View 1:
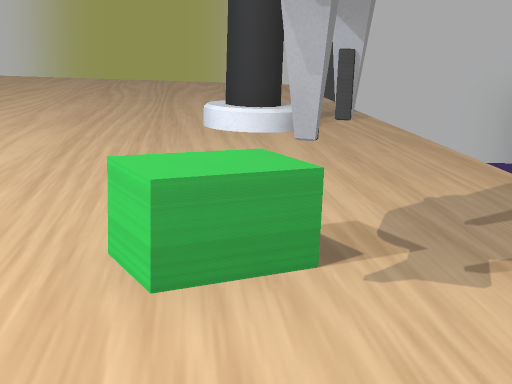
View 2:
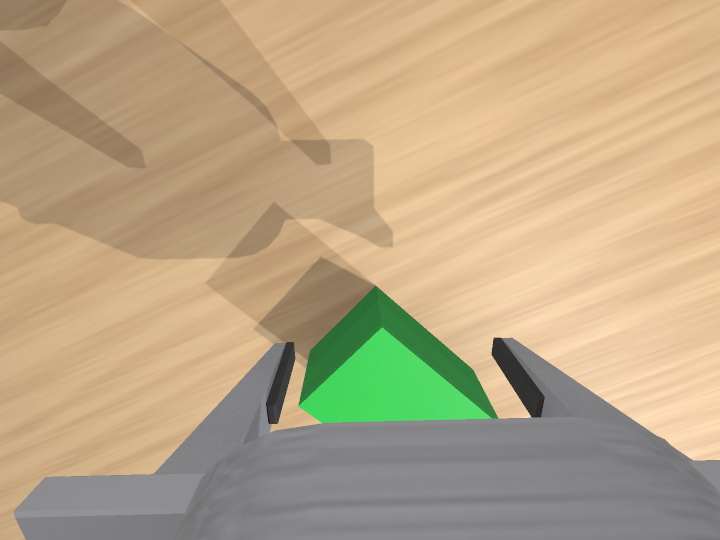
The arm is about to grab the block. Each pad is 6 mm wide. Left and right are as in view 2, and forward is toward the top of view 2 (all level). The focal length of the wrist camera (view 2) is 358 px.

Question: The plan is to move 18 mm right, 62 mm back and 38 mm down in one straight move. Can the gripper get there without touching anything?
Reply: No

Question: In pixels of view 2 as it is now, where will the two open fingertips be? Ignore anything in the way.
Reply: [357, 423] and [484, 420]

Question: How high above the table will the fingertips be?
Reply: 11 mm
